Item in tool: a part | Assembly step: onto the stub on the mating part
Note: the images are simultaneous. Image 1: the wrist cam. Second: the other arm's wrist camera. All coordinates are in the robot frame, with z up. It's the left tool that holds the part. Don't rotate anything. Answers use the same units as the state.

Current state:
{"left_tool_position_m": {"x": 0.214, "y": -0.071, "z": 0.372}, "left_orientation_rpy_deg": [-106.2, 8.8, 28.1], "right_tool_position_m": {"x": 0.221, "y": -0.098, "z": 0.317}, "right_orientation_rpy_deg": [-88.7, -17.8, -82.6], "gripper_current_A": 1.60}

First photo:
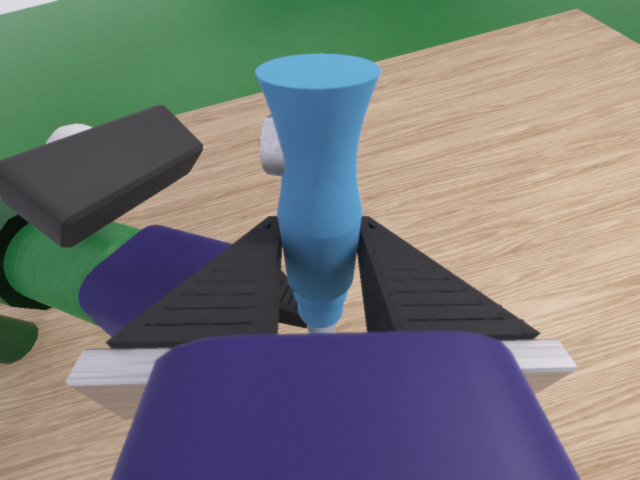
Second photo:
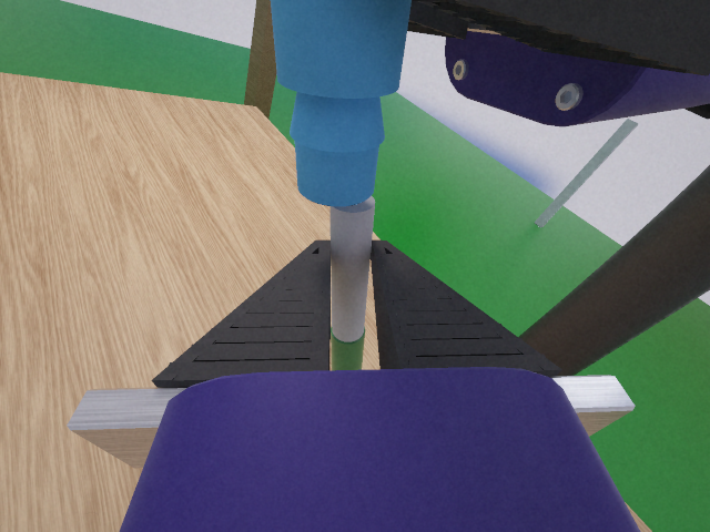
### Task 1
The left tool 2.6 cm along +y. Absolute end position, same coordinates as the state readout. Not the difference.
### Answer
{"x": 0.214, "y": -0.045, "z": 0.372}
